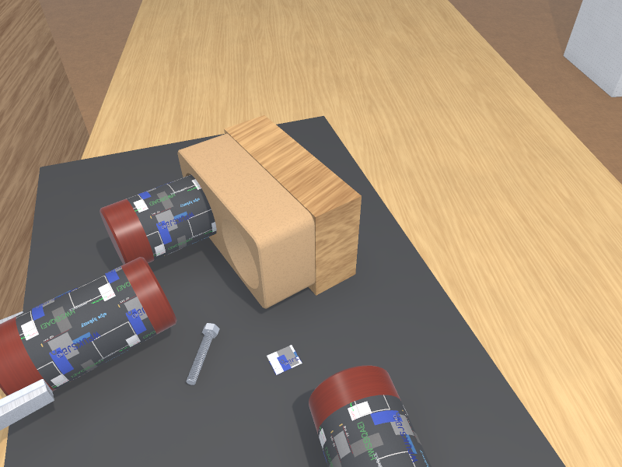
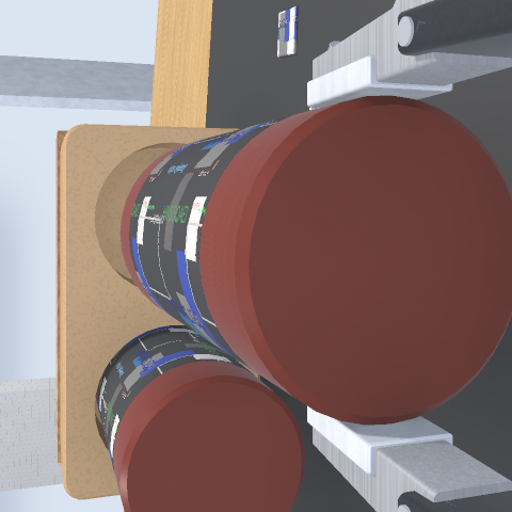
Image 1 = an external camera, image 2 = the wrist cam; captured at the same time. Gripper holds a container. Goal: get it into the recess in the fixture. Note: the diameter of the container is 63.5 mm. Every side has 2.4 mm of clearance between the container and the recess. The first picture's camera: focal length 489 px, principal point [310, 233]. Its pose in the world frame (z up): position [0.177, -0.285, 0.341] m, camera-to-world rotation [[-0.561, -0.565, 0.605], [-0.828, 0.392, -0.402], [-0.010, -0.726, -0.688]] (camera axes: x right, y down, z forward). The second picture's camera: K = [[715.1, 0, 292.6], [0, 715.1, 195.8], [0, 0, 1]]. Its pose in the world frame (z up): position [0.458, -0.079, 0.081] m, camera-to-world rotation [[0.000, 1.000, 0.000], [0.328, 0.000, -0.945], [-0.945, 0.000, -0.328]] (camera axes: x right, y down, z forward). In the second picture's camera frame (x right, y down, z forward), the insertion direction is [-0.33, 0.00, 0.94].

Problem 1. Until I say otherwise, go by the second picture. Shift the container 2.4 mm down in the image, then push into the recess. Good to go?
Not yet. That move goes the wrong way. Swing the container's tail end 4° left, pivoting on its leading end. Shift the container 2.4 mm up in the image. Then guide it straight in.
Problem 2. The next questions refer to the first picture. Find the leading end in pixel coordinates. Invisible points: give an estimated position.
[160, 289]
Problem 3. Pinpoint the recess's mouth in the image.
[239, 254]
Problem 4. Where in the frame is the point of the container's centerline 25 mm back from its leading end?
[131, 304]
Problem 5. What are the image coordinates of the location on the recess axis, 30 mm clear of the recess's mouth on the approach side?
[209, 268]
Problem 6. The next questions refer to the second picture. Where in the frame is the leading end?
[210, 231]
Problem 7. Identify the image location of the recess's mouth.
[173, 218]
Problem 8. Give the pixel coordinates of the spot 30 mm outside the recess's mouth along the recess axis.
[185, 220]
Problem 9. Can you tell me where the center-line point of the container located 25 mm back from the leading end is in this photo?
[232, 234]
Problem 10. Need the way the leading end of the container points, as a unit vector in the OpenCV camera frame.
[-0.39, 0.00, 0.92]
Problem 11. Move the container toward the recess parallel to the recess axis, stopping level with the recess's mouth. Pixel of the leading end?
[174, 223]
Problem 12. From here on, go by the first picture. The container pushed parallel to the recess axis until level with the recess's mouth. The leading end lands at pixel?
[238, 253]
